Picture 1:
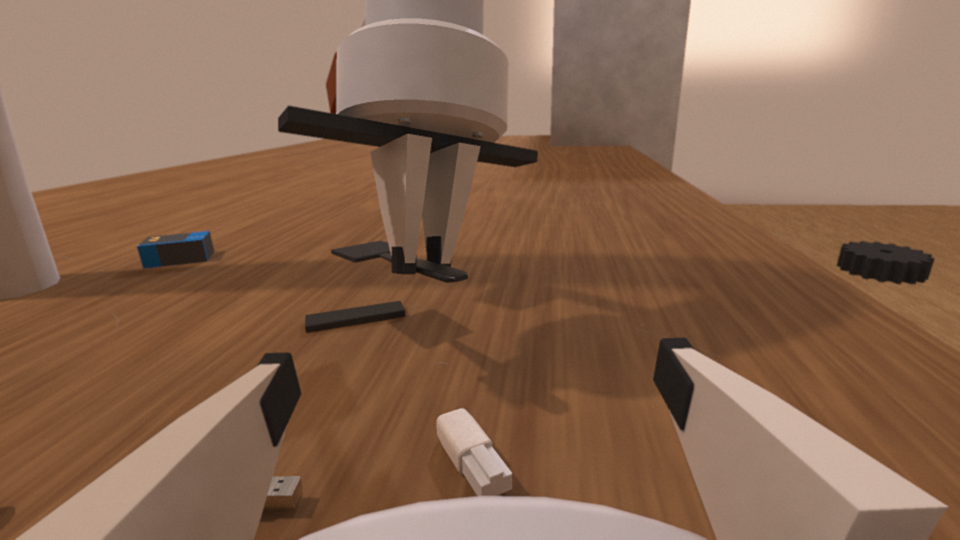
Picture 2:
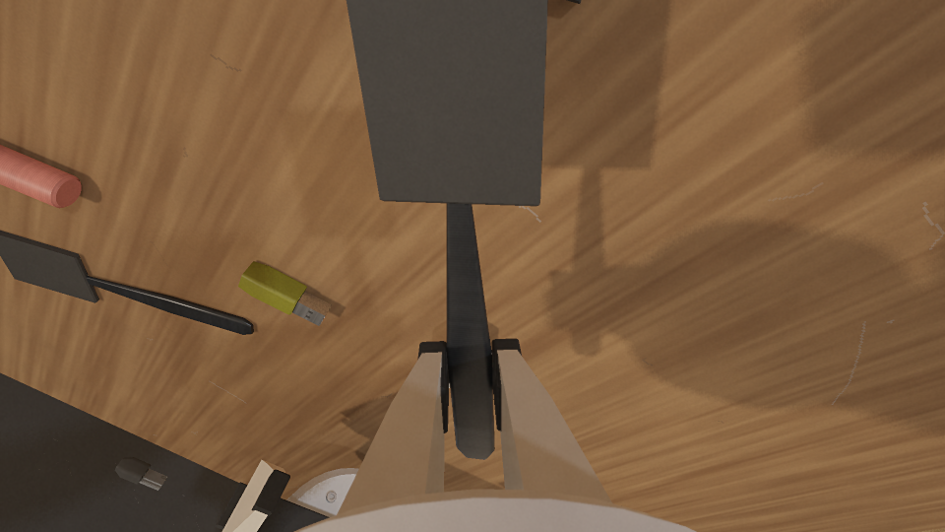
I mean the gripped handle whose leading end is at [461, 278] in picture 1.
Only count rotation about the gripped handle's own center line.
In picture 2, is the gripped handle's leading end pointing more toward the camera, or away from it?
away
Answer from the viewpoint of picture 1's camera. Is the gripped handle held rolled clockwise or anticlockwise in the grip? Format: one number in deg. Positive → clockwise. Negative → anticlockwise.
-12
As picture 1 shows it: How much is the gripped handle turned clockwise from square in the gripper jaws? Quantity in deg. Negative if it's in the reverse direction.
-12
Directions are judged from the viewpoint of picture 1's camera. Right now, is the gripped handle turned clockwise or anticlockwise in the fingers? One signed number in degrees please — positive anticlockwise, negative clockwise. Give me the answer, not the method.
12
